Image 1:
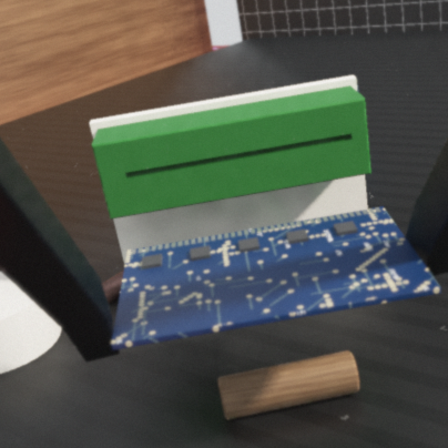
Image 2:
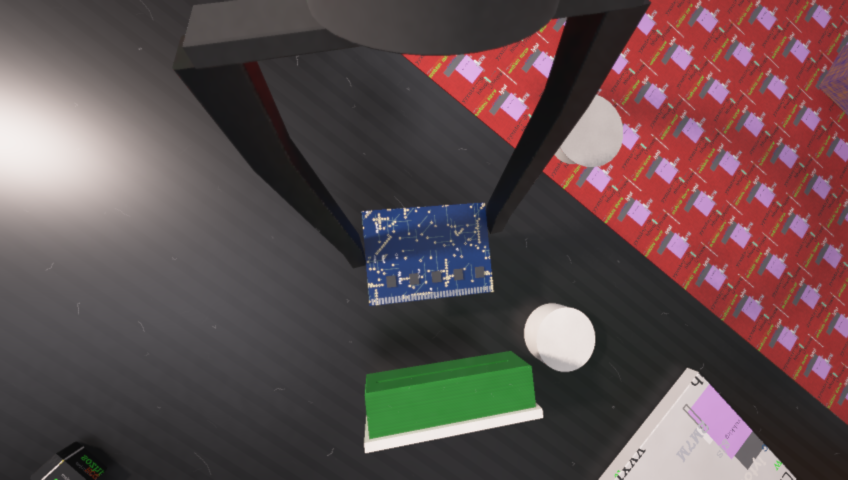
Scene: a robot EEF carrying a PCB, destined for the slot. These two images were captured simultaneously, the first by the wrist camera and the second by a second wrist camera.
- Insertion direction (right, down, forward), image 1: [-0.10, -0.43, 0.90]
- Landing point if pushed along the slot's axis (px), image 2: x=439, y=363
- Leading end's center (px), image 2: x=433, y=298
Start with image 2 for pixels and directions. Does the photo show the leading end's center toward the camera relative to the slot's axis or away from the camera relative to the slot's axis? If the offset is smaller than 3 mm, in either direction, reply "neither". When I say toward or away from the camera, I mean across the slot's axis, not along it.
Away
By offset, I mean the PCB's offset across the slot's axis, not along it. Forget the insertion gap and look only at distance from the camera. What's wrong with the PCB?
Too far from the camera.
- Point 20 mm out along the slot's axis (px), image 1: x=244, y=173
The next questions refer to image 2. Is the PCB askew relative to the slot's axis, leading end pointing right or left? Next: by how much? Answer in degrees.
Left, 0.8°
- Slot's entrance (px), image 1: x=239, y=156
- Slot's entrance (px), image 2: x=443, y=371
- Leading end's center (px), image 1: x=256, y=230
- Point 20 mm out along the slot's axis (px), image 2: x=440, y=336
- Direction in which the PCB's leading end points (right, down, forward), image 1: [-0.09, -0.43, 0.90]
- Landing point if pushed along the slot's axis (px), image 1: x=244, y=189
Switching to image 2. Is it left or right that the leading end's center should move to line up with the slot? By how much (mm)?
Right, 2 mm
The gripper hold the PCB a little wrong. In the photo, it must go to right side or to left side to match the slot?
Right side
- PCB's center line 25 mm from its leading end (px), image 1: x=263, y=263
